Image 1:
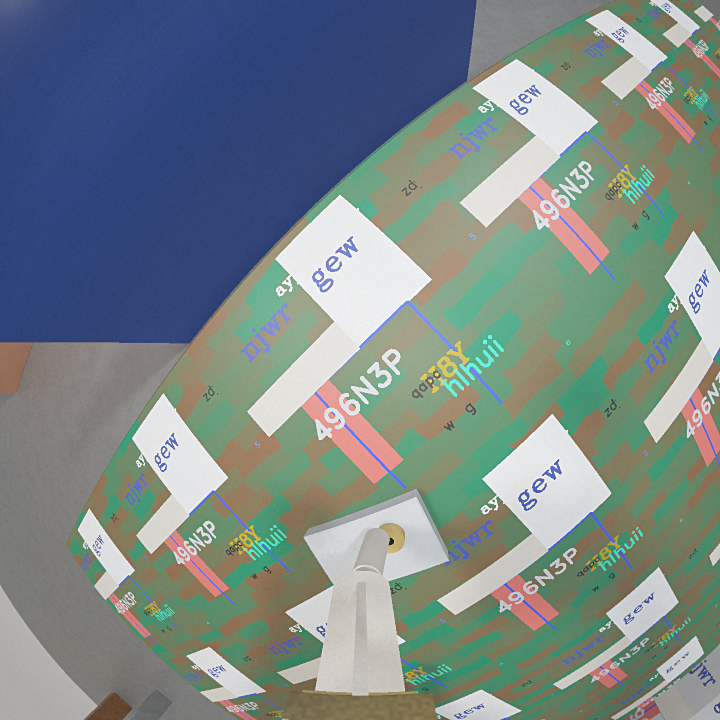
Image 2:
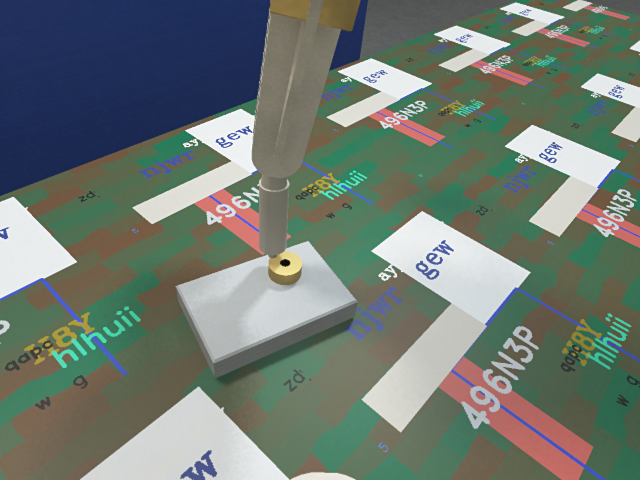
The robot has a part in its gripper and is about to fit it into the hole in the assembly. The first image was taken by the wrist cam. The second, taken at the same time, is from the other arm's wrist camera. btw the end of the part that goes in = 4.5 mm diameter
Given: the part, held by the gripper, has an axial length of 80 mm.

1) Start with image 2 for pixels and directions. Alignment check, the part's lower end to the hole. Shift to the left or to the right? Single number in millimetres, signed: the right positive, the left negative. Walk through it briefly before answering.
Tip at (272, 255), hole at (285, 262)
Gap along the axis ≈ 0.3 mm
Pushed straight in, it lands at (272, 255)
Its miss has a component of 13.0 px to the left
Scale that way ≈ 2.08 px/mm
Offset = 13.0 / 2.08 = 6.2 mm
=> 6.2
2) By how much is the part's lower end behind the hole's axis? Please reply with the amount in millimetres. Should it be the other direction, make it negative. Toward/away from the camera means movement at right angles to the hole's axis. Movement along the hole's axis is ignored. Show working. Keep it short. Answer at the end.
Image 2: tip at (272, 255), hole at (285, 262)
Image 1: tip at (378, 533), hole at (389, 541)
Let g be the gap along the axis, d the offset away from image 2's camera, and s the offset to the right in image 2
s ≈ -6.3 mm
In image 2 it looks 3.4 mm out along the axis: 0.7 g + 0.71 d + 0.01 s = 3.4
In image 1 it looks -3.3 mm out along the axis: 0.54 g - 0.84 d - 0.06 s = -3.3
Solving: g = 0.3 mm, d = 4.6 mm
=> 4.6
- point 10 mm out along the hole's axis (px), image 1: (387, 551)
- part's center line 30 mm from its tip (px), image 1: (370, 563)
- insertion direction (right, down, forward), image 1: [0.17, -0.03, 0.99]
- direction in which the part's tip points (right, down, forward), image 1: [0.17, 0.02, 0.99]
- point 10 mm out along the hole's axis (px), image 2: (286, 247)
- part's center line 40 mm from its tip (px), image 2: (274, 186)
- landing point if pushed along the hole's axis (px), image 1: (378, 533)
